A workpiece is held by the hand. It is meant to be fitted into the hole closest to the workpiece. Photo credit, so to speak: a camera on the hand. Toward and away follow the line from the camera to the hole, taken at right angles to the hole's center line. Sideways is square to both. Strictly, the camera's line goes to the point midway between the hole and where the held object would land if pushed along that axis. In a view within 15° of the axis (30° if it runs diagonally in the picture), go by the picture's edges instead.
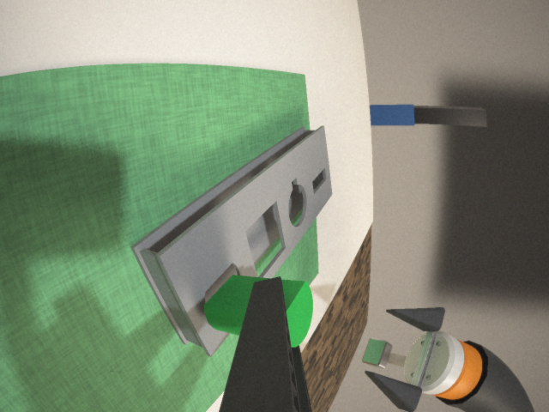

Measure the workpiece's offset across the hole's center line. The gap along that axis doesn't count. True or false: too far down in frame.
True

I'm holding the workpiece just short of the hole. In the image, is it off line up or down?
down

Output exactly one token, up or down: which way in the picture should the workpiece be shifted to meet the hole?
up

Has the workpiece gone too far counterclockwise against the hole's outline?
No

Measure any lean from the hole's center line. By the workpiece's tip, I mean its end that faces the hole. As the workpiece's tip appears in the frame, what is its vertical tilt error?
Tip tilted down

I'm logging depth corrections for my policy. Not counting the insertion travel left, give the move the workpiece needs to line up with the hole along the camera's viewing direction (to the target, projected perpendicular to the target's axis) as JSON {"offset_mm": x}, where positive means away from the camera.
{"offset_mm": 5.1}

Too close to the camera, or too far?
Too close.

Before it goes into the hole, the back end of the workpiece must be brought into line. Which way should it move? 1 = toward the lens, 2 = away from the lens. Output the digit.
2

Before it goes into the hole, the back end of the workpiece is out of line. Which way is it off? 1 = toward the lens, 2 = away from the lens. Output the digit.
1

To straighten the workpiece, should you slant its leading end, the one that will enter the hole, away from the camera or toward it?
toward
